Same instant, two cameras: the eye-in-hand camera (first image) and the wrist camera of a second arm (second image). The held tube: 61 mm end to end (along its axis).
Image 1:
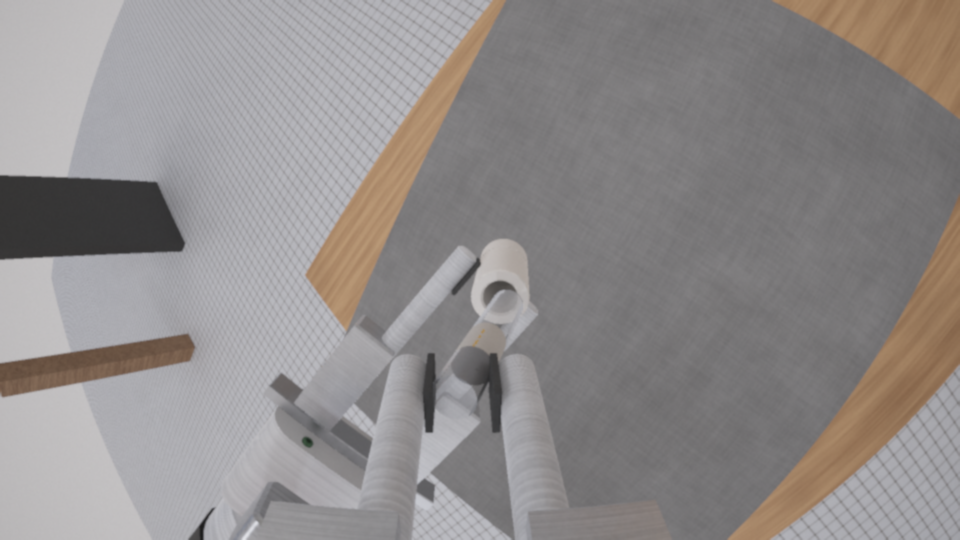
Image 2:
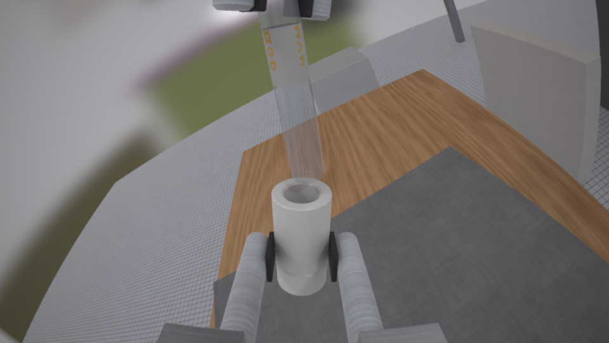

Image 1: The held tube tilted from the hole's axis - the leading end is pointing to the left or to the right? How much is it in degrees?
right, 10 degrees
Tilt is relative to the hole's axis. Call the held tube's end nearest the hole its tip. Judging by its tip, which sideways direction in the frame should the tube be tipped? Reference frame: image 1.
Left
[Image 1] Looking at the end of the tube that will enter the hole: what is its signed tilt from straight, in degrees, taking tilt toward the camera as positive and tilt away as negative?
-3°
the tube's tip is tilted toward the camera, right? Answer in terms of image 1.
no
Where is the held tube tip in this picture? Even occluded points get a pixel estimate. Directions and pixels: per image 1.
(508, 304)
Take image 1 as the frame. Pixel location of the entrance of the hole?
(500, 297)
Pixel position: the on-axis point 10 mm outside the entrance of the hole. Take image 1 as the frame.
(499, 309)
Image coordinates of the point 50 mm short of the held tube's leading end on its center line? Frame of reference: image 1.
(466, 374)
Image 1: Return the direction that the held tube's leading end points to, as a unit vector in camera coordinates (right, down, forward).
[0.25, -0.25, 0.94]
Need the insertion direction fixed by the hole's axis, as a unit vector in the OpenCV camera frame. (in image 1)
[0.09, -0.31, 0.95]
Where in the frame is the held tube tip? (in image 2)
(308, 175)
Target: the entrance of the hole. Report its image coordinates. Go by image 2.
(301, 191)
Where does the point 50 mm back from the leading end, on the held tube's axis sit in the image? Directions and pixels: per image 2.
(278, 9)
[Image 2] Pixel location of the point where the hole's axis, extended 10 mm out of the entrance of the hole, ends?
(301, 163)
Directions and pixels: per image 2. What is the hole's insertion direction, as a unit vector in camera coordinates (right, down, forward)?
[0.00, 0.88, 0.48]
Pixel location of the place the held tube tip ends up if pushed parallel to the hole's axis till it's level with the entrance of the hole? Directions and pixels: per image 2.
(308, 188)
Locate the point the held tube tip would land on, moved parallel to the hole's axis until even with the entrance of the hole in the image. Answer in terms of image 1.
(508, 298)
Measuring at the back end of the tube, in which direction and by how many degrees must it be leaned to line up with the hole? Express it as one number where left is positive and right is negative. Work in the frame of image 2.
-9°
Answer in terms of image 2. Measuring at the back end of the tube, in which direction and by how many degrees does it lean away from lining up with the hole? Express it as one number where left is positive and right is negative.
+9°
